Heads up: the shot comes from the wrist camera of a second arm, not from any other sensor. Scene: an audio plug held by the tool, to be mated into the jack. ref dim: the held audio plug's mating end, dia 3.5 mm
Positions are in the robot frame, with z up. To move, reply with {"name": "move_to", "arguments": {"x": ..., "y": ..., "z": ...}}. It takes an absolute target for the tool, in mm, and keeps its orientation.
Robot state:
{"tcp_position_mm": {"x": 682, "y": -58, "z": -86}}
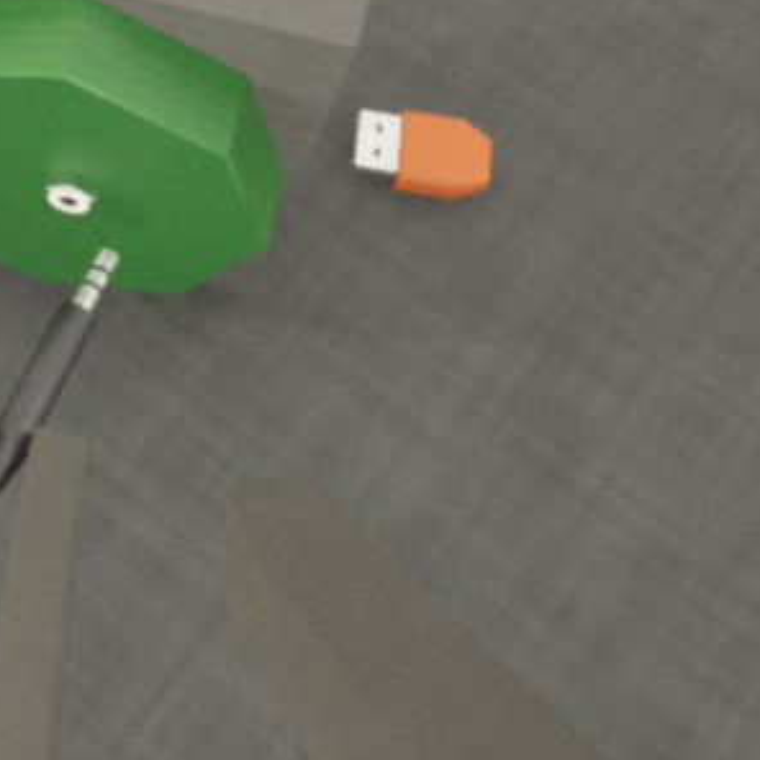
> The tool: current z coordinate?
-86 mm
